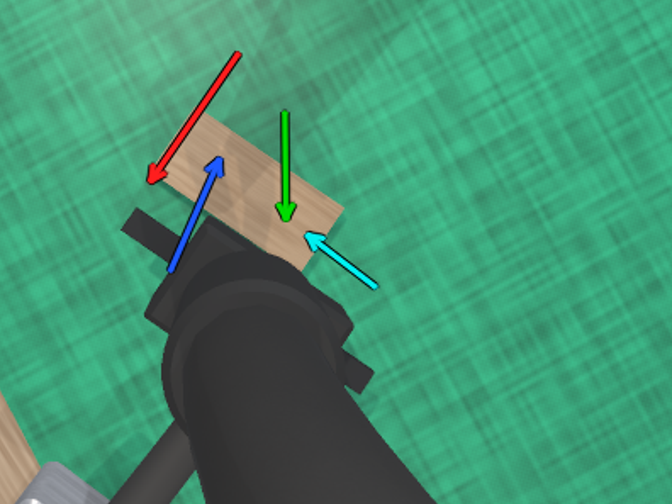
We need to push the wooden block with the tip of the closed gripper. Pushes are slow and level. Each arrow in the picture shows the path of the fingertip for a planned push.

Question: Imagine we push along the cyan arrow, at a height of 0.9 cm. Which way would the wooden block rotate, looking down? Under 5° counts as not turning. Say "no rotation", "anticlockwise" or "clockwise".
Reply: no rotation

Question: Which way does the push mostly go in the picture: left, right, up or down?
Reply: left

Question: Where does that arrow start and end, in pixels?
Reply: From [375, 286] to [308, 235]
